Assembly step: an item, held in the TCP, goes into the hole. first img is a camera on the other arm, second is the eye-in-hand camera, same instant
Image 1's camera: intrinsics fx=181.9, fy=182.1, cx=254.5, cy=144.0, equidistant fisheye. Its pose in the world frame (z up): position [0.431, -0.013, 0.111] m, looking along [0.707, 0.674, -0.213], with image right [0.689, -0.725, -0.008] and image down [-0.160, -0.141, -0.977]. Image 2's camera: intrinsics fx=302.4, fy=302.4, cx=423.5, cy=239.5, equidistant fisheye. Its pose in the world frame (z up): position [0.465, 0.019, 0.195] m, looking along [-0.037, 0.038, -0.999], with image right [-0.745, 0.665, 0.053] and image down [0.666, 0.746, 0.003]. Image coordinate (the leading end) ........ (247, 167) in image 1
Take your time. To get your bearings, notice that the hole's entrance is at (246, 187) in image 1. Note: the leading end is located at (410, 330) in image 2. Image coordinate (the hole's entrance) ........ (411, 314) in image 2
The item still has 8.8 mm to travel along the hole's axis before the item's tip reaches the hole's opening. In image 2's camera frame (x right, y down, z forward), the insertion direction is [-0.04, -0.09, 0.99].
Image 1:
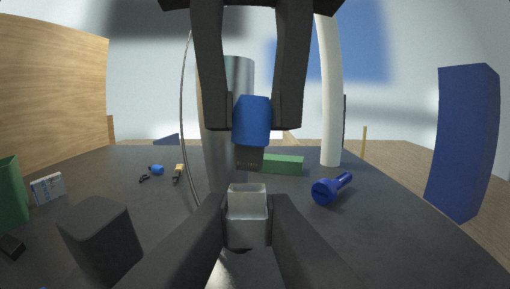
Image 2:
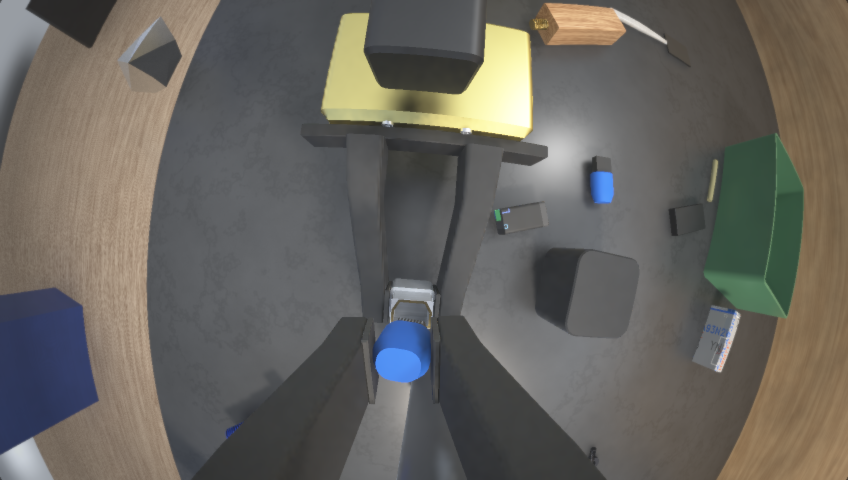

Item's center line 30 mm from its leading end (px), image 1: (253, 104)
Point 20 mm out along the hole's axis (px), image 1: (246, 145)
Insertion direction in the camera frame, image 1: [0.00, 0.99, 0.12]
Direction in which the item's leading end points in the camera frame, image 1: [-0.10, 0.98, 0.20]
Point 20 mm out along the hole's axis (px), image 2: (411, 332)
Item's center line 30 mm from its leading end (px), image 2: (399, 360)
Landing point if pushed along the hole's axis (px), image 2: (410, 322)
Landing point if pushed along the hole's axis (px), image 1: (247, 185)
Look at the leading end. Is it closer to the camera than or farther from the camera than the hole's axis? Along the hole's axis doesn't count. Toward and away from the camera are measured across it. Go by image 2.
Farther
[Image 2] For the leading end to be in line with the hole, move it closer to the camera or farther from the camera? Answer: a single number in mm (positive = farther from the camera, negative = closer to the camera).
-3.6
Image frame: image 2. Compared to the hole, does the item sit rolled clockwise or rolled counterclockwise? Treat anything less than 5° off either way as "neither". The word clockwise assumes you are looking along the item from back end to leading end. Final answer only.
neither
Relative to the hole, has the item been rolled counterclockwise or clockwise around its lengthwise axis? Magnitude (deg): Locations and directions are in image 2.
Clockwise, 3.1°
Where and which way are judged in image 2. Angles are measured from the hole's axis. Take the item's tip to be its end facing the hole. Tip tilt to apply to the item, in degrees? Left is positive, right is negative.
+5.6°
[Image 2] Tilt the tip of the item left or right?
Left
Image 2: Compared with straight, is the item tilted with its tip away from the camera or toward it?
It's tilted with its tip away from the camera.
